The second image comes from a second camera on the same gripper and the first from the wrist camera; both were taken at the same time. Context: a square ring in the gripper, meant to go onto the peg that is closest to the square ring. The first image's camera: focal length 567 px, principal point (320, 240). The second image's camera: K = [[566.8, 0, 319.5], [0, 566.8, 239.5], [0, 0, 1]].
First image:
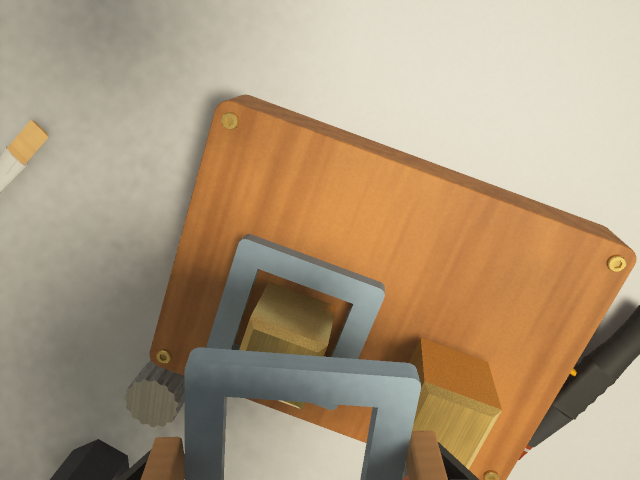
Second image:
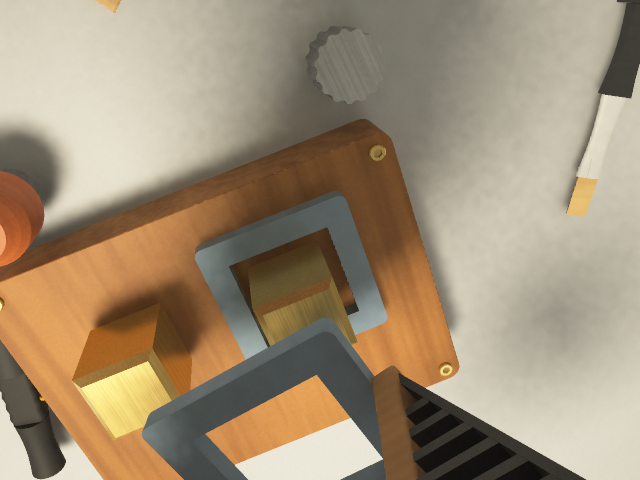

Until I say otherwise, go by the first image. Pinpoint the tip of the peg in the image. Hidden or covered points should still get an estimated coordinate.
(275, 368)

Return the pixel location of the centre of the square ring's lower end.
(296, 442)

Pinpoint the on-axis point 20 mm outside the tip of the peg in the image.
(259, 411)

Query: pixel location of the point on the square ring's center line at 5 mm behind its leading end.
(295, 458)

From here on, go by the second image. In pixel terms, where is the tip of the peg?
(307, 329)

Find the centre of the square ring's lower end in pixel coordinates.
(295, 439)

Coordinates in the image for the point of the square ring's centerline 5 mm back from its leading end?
(294, 456)

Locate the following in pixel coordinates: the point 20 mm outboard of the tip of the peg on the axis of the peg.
(320, 374)

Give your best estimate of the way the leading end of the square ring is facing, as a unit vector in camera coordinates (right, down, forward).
[-0.01, -0.41, 0.91]

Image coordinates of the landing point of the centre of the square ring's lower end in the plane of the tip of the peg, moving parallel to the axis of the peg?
(280, 357)

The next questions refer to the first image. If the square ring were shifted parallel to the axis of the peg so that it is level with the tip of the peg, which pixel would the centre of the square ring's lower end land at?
(314, 366)

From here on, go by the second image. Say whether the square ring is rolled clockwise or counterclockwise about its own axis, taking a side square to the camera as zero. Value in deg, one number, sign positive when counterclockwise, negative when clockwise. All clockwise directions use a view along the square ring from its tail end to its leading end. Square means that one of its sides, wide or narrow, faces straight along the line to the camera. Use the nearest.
+35.3

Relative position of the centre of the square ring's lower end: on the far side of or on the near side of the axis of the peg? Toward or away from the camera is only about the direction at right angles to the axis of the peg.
Far side

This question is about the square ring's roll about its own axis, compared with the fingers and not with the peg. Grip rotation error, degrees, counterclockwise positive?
-6.8°

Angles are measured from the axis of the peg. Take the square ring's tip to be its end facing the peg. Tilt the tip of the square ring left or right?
Left

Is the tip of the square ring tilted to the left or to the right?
The tip is tilted to the right.

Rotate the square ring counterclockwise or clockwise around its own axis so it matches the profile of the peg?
Clockwise
